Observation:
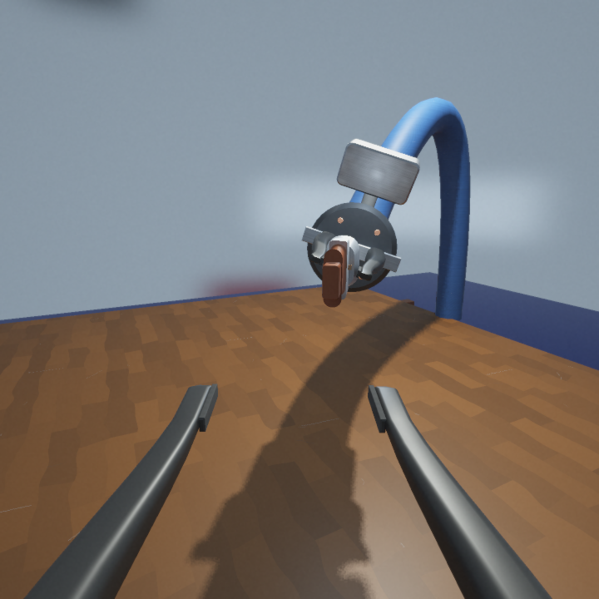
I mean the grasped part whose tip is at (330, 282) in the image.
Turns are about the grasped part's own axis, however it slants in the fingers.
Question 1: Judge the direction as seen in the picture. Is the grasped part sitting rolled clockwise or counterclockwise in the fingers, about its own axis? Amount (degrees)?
counterclockwise, 17 degrees
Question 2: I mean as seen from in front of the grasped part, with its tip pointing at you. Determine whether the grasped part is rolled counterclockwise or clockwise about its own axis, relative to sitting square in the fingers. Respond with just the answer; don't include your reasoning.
counterclockwise
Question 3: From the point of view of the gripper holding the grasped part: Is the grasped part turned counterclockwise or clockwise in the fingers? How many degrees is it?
clockwise, 17 degrees
